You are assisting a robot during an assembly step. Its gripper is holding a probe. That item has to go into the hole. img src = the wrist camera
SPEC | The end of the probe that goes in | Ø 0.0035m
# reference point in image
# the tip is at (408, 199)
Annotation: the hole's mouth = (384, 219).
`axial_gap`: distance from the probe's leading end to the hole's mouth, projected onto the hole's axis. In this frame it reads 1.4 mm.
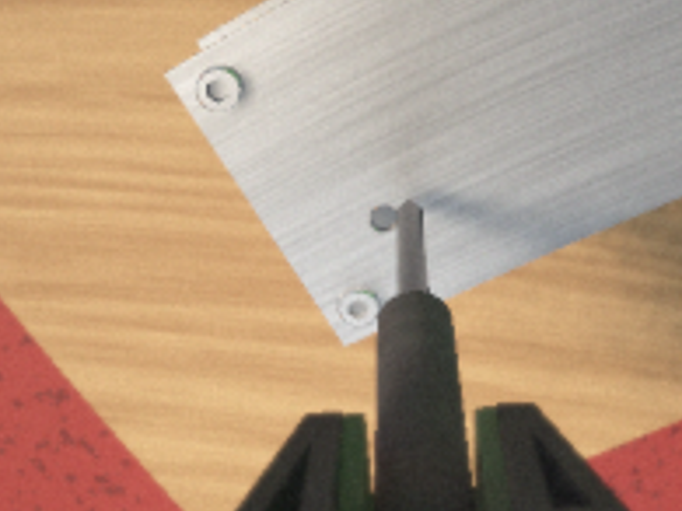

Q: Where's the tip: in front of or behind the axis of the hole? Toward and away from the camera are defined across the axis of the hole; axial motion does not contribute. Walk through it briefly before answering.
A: Tip at (408, 199), hole at (384, 219)
Gap along the axis ≈ 1.4 mm
Pushed straight in, it lands at (408, 195)
Its miss has a component of 22.2 px toward the viewer
Scale that way ≈ 6.59 px/mm
Offset = 22.2 / 6.59 = 3.4 mm
Final answer: In front
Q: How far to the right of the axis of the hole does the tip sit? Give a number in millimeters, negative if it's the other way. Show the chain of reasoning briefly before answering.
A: Tip at (408, 199), hole at (384, 219)
Gap along the axis ≈ 1.4 mm
Pushed straight in, it lands at (408, 195)
Its miss has a component of 25.3 px to the right
Scale that way ≈ 7.22 px/mm
Offset = 25.3 / 7.22 = 3.5 mm
Final answer: +3.5
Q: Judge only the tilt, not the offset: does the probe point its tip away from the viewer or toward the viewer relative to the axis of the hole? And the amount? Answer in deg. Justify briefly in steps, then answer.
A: Tip at (408, 199)
50 mm back along its center line: (419, 417)
If it were straight, that would be at (424, 411)
The difference has a component of 6.2 px away from the viewer
At about 9.25 px/mm, that's 6.2 / 9.25 = 0.7 mm
Its back end leans asin(0.7 / 50) = 1° that way, so its tip points toward the viewer
Final answer: 1° toward
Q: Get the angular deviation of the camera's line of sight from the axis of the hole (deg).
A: 23
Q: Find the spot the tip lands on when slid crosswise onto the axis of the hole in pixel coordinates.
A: (384, 222)
